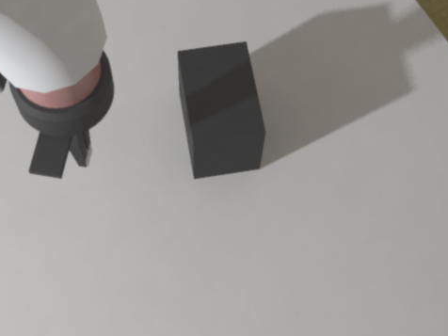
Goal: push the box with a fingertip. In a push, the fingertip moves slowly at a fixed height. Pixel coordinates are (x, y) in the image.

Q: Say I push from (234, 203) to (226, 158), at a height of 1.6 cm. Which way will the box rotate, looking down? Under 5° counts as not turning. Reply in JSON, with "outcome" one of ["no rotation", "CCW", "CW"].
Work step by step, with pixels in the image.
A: In the image, it goes mostly up.
The center of mass is at (219, 111). Projected to the push's height, it's at (218, 124).
The push's line passes through the center of mass.
Pushing up, through the center of mass, slides it with almost no turn.
Answer: {"outcome": "no rotation"}
